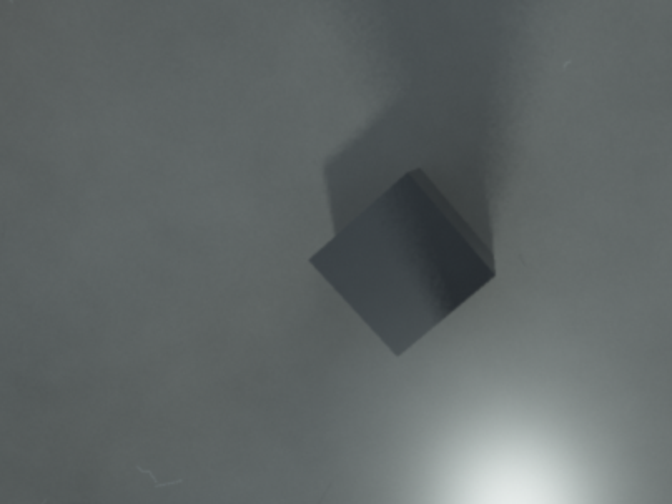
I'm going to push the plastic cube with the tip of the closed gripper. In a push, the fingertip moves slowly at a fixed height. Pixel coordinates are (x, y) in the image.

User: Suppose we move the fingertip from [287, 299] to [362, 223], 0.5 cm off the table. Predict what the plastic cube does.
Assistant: It slides, and turns clockwise by about 40° (seen from above).
